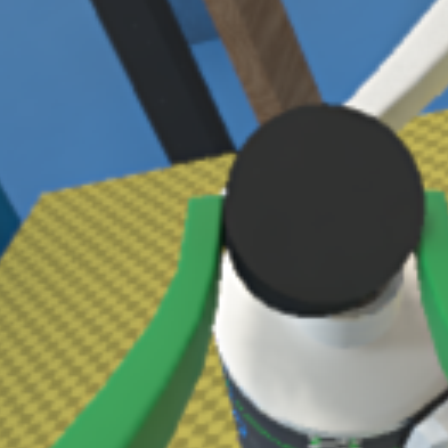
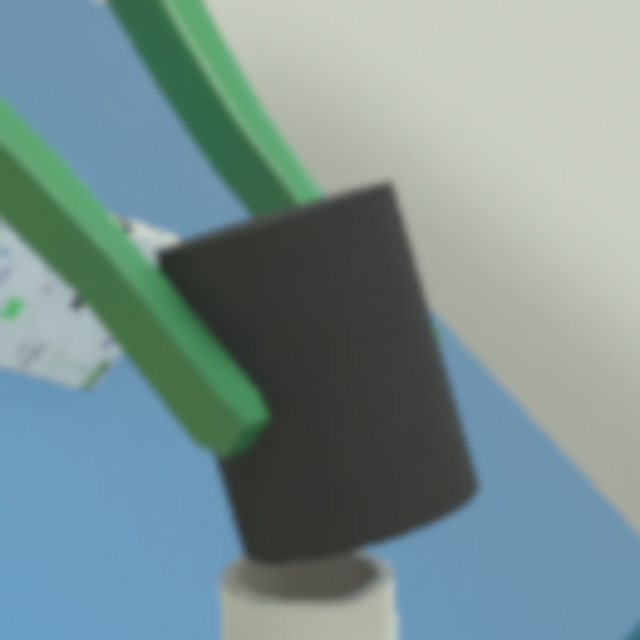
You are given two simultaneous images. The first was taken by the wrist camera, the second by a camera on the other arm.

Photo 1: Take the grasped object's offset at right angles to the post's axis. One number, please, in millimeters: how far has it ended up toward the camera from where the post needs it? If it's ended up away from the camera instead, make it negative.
-2.6 mm
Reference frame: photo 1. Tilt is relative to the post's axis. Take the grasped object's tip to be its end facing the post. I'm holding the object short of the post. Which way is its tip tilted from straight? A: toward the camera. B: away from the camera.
B
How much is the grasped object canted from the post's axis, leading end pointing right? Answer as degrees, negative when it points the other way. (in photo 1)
-4
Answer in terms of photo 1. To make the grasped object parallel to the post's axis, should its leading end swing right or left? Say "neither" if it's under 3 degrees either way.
Right
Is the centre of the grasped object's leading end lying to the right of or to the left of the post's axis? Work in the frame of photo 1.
Left
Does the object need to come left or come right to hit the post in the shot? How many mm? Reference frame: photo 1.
Right, 4.2 mm
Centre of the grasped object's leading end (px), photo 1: [310, 233]
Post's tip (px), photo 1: [345, 264]
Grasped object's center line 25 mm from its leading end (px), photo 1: [324, 204]
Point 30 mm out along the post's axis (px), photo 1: [347, 155]
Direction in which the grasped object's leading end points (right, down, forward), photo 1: [-0.05, 0.15, 0.99]
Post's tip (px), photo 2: [307, 573]
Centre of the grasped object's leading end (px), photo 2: [361, 522]
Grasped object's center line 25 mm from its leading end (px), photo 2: [278, 236]
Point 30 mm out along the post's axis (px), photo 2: [300, 219]
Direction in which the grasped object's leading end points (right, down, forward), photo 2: [0.28, 0.96, 0.07]
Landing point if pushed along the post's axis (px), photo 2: [362, 565]
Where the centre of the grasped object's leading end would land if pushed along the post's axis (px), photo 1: [311, 245]
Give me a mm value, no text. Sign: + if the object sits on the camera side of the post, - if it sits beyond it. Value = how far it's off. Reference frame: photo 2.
-1.6
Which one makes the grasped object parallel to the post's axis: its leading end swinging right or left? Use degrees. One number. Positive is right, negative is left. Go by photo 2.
-15
